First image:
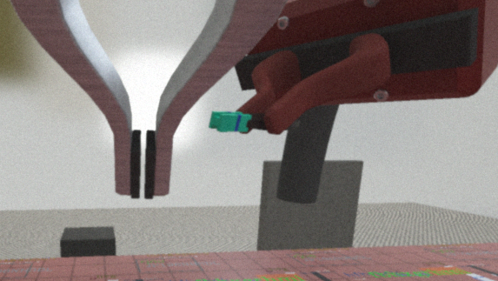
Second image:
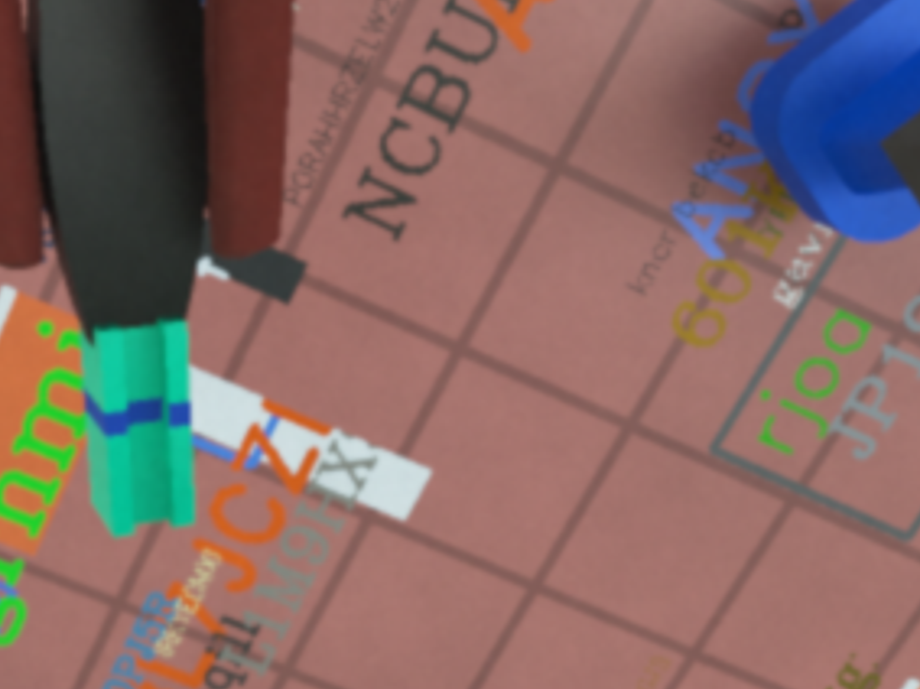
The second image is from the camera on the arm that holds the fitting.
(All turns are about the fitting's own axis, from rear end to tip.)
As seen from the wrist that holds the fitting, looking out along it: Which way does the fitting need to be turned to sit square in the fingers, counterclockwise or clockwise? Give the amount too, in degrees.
Clockwise, 14°
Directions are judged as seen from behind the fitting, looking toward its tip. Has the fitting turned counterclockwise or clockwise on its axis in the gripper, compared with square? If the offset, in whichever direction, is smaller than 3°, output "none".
Counterclockwise
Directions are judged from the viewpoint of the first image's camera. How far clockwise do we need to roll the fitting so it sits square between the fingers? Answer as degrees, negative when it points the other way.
-14
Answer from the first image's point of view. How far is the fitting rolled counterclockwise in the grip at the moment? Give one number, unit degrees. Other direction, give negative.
-14
